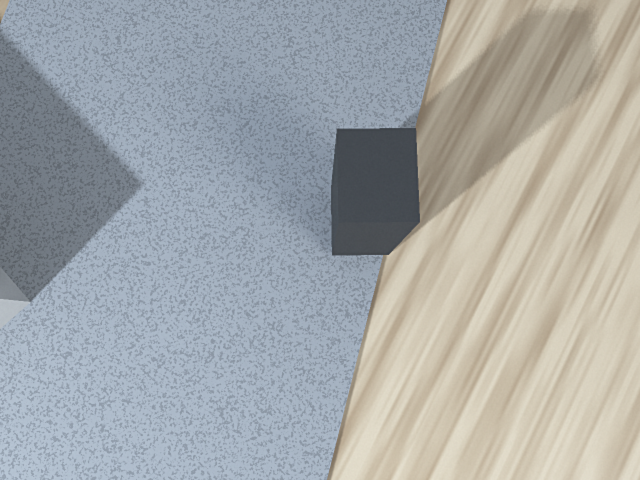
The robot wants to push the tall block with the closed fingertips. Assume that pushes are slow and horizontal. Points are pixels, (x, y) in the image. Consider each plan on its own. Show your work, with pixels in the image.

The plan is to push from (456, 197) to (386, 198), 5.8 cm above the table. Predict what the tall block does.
Center of mass: (367, 202)
The push is 5.8 cm up, and the edge of the base is 1.3 cm past the center of mass.
Tipping takes table friction over about 0.2, and most tables have more.
Answer: It starts to tip over.

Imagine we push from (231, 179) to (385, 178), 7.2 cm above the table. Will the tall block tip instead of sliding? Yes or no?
Center of mass: (367, 202)
The push is 7.2 cm up, and the edge of the base is 1.3 cm past the center of mass.
Tipping takes table friction over about 0.2, and most tables have more.
Answer: Yes
